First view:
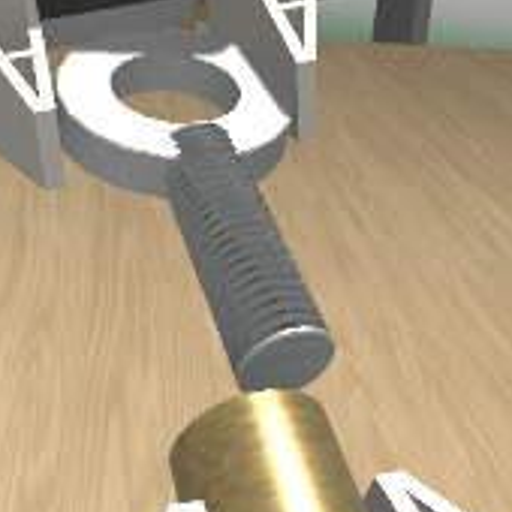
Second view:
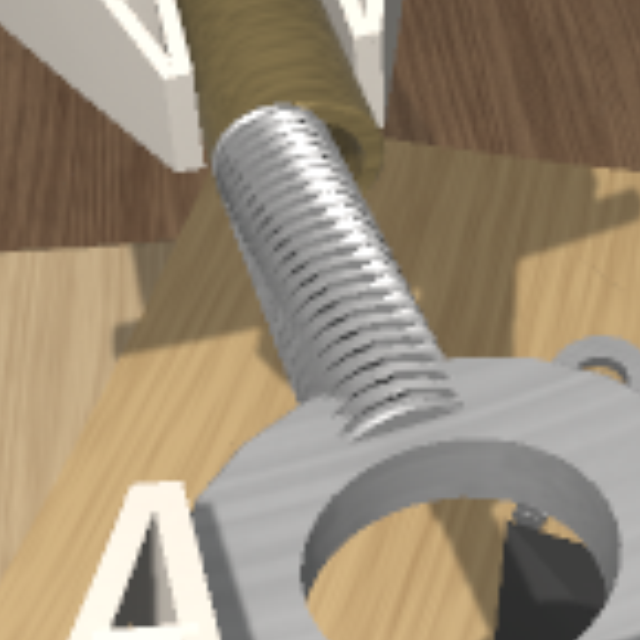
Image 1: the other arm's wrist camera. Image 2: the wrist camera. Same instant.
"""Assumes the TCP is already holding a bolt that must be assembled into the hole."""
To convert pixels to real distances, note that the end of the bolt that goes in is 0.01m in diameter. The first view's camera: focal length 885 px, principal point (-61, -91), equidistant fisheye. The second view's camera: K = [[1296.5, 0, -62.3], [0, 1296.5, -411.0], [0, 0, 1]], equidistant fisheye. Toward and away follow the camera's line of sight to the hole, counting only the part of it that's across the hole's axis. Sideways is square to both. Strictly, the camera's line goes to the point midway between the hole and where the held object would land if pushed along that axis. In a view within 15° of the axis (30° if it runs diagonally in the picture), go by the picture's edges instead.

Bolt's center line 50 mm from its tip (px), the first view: (162, 84)
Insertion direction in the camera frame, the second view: [0.00, -0.27, 0.96]
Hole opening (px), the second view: (302, 172)
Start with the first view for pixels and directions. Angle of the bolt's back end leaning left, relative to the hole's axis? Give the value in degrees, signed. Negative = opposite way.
1
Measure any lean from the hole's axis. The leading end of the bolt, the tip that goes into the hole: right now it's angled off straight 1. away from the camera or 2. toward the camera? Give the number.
1
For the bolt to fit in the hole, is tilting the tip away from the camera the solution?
No
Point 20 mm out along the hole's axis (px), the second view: (360, 339)
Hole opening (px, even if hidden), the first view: (248, 441)
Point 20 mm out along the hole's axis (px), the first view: (203, 304)
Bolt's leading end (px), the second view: (269, 151)
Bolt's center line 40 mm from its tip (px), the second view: (433, 524)
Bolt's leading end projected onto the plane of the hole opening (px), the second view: (261, 126)
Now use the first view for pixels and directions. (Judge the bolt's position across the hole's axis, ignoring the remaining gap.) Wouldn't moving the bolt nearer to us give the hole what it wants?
No
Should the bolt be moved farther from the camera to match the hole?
Yes
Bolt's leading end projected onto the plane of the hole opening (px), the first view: (297, 391)
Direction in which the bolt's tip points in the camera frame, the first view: [0.03, 0.35, -0.94]
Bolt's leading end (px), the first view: (287, 366)
